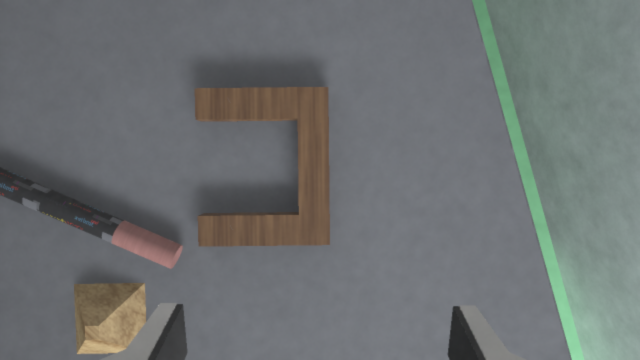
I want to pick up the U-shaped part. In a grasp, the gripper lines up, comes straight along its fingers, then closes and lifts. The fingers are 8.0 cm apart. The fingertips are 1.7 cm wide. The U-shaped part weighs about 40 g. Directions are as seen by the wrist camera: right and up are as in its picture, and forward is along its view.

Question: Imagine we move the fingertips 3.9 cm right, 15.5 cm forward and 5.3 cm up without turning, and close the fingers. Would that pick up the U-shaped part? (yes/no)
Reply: no
